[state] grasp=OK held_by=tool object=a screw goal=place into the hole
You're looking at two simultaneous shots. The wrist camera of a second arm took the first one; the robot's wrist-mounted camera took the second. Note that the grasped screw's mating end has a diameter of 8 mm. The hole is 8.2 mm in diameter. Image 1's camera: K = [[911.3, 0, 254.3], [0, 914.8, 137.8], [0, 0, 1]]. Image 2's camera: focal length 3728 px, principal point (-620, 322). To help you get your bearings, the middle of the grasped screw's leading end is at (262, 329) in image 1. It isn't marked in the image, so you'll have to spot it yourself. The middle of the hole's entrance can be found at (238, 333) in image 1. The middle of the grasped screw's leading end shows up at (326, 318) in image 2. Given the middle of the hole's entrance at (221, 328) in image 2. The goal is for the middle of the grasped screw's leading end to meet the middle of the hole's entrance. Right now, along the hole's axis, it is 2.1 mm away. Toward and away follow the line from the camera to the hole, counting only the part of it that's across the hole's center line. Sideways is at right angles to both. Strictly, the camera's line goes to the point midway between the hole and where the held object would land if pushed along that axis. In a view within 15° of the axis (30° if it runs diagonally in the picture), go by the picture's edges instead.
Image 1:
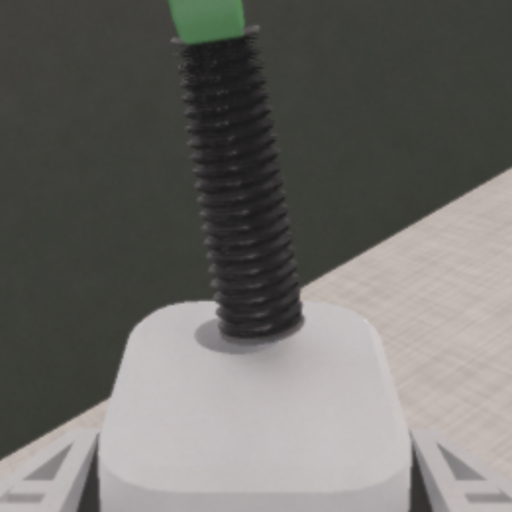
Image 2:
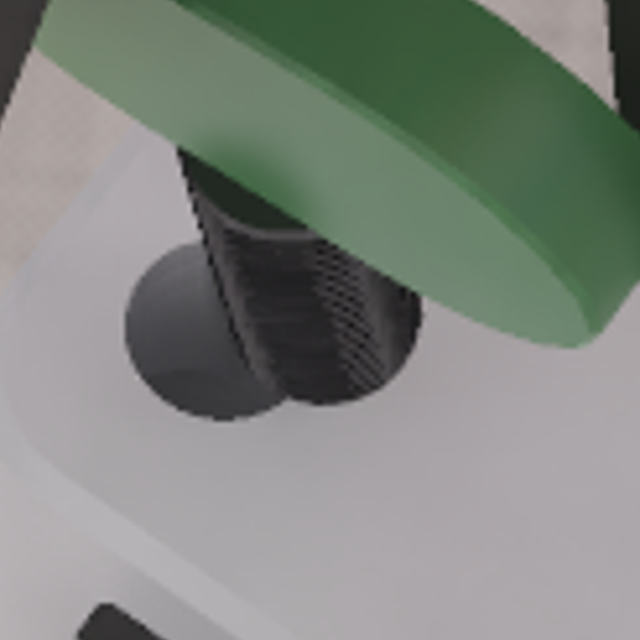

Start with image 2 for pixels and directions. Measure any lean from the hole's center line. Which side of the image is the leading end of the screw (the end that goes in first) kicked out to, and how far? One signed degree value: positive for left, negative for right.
-8°
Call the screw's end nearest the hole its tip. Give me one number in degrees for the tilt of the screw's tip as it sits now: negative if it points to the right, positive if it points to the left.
-8°
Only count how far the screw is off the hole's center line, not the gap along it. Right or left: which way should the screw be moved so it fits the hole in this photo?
left
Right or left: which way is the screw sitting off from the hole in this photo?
right
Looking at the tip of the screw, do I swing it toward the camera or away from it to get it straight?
Toward
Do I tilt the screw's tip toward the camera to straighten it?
Yes.
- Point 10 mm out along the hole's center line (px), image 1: (237, 232)
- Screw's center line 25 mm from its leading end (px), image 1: (218, 51)
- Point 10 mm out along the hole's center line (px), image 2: (243, 251)
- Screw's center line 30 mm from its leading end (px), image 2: (282, 107)
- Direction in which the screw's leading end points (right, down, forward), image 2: [0.29, 0.24, 0.93]
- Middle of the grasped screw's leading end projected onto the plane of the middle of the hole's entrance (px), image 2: (320, 333)
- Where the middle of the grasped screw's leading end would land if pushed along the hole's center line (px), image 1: (262, 350)
